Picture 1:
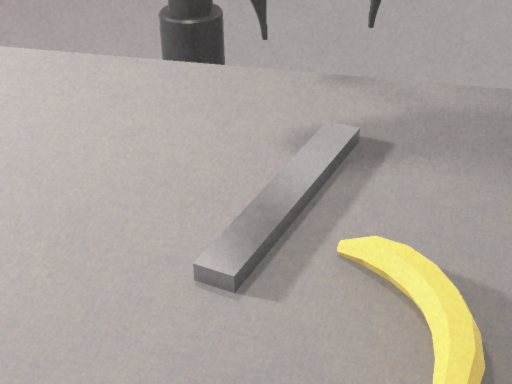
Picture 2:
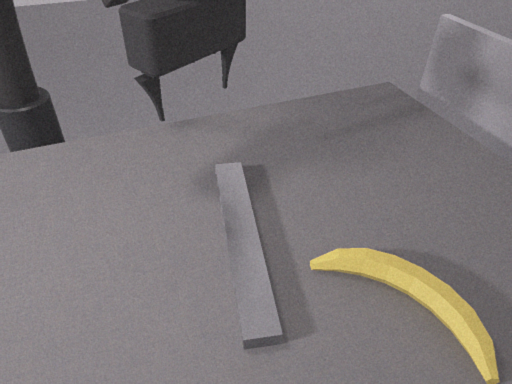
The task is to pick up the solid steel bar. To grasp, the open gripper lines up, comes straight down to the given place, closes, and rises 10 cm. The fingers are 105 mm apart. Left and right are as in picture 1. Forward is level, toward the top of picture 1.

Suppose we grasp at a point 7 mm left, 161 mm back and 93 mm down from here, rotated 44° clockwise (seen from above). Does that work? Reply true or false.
true
